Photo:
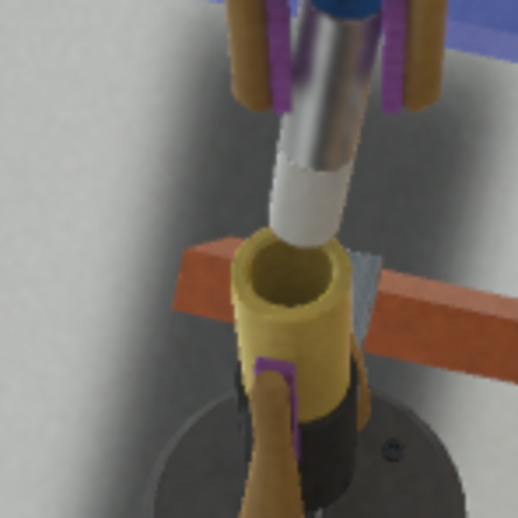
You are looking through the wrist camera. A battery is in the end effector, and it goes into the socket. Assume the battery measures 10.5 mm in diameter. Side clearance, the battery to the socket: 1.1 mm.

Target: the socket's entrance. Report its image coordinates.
(290, 269)
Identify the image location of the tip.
(304, 220)
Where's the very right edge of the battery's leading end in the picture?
(338, 221)
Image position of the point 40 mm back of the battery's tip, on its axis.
(340, 16)
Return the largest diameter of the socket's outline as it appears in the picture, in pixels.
85 px
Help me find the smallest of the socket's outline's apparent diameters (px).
68 px
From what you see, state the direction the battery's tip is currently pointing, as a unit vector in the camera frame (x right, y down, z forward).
[-0.08, 0.60, 0.79]
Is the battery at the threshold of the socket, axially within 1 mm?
No
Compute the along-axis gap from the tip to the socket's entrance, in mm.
6.0 mm
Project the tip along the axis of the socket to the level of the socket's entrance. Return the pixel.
(304, 244)
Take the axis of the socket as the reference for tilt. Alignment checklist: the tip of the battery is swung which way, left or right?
left
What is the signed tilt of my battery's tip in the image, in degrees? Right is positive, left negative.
-7.8°
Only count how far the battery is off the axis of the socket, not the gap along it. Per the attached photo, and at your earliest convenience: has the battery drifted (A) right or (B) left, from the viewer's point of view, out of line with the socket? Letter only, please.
A
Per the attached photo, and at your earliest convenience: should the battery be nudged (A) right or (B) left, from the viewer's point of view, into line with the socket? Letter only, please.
B
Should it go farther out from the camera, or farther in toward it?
Farther in toward the camera, 4.5 mm.
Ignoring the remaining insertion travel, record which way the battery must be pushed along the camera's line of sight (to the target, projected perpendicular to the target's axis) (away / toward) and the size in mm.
Toward, 4.5 mm
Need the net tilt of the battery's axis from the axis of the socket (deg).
7.8 degrees
